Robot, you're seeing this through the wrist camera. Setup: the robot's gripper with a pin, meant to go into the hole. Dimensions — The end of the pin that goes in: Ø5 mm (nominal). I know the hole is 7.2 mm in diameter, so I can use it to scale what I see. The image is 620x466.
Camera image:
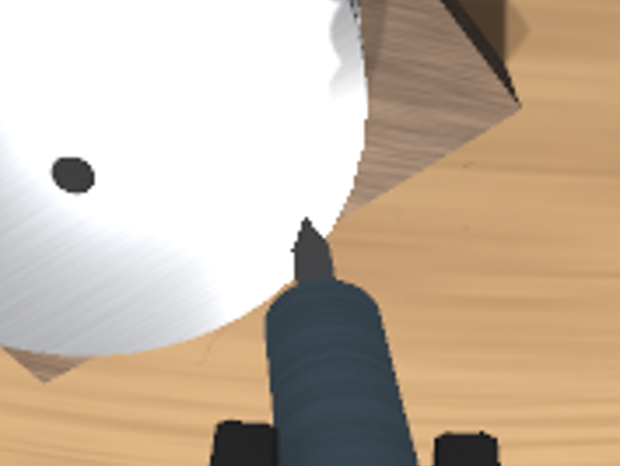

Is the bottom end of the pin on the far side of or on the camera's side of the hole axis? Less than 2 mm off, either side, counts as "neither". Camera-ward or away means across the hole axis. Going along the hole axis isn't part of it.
Camera's side
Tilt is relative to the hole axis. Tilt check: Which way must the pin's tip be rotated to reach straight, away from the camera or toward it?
The tip must be rotated 3.4° toward the camera.
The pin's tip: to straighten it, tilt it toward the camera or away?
Toward, by 3.4°.
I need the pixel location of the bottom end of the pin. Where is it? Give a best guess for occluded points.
[305, 218]
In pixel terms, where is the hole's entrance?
[73, 175]
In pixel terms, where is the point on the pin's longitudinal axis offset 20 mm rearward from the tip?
[320, 310]
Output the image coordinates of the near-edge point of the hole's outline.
[75, 156]
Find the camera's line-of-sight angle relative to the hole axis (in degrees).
36.8
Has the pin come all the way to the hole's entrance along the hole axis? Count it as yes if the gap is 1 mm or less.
No
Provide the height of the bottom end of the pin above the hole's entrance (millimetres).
16
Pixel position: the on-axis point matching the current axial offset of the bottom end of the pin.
[50, 238]
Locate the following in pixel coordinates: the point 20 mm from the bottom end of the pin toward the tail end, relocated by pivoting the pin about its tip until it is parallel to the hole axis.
[306, 316]
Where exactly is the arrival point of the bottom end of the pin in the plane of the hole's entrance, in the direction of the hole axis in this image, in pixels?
[306, 154]
